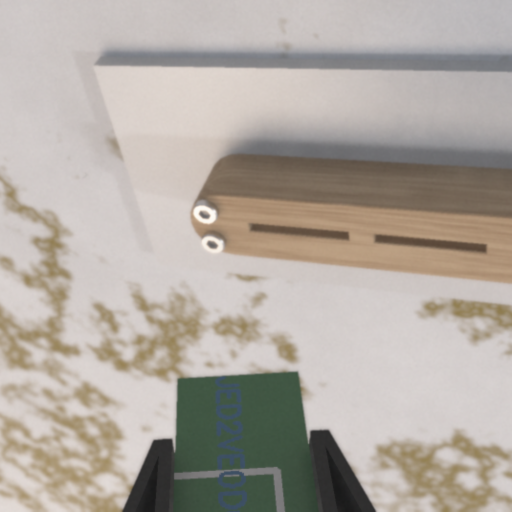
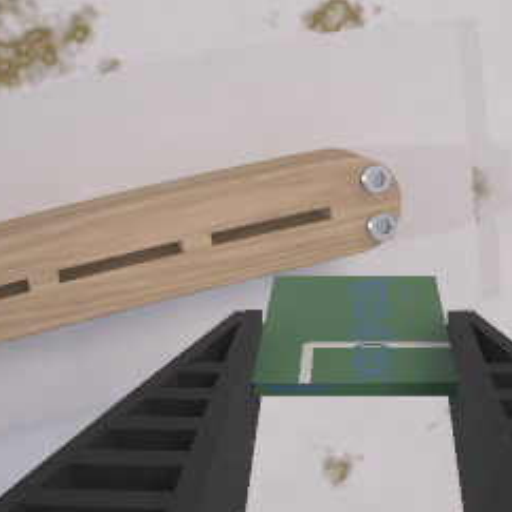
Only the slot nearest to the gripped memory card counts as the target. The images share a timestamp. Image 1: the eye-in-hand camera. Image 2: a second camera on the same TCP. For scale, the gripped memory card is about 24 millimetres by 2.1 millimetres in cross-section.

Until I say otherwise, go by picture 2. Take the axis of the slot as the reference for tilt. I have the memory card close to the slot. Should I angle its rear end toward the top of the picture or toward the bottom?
Top

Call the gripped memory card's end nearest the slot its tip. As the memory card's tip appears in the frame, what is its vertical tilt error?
Tip tilted up

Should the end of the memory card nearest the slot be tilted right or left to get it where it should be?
left

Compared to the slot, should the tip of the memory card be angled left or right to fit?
Left.

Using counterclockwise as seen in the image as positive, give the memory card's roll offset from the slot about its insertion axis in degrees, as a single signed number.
-7

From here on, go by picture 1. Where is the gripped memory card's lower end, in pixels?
(237, 377)

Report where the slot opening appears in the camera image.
(297, 231)

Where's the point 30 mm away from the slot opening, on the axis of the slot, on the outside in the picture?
(262, 328)

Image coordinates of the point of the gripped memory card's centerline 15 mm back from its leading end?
(241, 439)

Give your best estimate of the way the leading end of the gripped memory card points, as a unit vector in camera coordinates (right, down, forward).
[-0.04, -0.60, 0.80]

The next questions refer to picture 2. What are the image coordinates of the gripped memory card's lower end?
(355, 281)

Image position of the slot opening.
(272, 226)

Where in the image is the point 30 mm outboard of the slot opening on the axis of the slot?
(320, 262)

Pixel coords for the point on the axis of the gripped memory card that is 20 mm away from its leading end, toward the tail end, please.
(354, 342)

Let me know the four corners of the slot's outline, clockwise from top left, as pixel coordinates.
(210, 234), (330, 207), (332, 219), (213, 246)

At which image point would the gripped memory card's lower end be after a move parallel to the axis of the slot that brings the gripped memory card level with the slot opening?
(278, 225)

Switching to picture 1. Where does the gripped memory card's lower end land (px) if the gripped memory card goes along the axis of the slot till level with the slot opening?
(292, 231)
